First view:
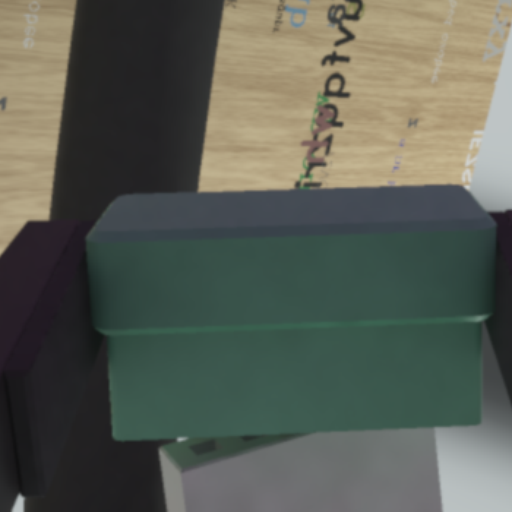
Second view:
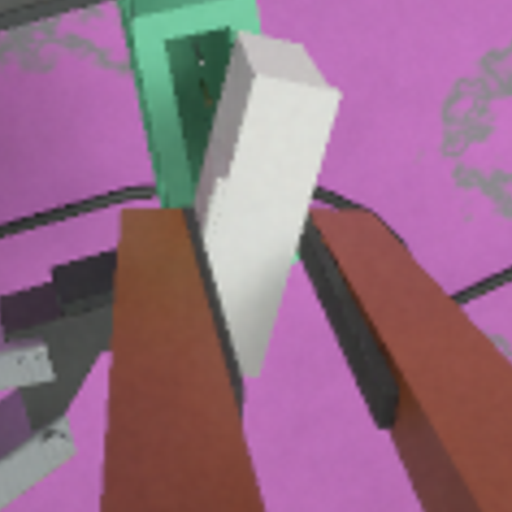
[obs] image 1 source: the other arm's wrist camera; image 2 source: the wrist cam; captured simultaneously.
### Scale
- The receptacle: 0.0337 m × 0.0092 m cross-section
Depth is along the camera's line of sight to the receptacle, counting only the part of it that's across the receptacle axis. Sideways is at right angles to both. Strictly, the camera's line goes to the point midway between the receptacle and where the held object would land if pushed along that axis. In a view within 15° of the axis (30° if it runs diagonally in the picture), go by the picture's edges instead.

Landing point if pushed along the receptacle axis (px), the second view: (235, 142)
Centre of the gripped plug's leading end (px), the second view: (238, 152)
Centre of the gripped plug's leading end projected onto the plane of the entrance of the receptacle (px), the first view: (297, 392)
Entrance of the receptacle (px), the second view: (217, 145)
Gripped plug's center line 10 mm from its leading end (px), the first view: (307, 497)
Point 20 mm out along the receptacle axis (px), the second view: (237, 206)
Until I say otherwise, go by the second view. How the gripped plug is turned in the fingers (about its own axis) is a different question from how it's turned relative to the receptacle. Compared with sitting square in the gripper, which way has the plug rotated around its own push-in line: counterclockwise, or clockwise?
It has rotated clockwise, by 11 degrees.
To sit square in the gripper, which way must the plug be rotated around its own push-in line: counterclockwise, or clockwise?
It must be rotated counterclockwise, by 11 degrees.
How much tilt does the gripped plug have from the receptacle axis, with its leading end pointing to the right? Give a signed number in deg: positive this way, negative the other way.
3
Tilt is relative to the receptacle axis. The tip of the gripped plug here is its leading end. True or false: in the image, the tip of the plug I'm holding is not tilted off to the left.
True
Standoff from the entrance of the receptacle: 3.5 mm
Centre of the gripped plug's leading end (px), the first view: (298, 420)
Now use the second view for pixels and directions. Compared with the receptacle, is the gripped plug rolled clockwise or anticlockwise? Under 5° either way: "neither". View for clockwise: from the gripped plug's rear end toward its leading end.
Clockwise
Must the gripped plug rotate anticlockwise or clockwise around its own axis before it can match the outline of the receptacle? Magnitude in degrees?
Anticlockwise, 24°
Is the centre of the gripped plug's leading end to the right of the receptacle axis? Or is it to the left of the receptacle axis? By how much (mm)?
Right, 2.4 mm
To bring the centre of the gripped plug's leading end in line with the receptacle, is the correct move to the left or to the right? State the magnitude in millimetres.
Left, 2.4 mm
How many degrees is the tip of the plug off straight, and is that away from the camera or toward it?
5°, away from the camera
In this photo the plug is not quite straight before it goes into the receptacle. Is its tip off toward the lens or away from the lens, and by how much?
Away from the lens, 5°
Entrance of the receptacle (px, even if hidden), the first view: (298, 401)
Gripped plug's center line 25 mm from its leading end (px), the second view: (254, 220)
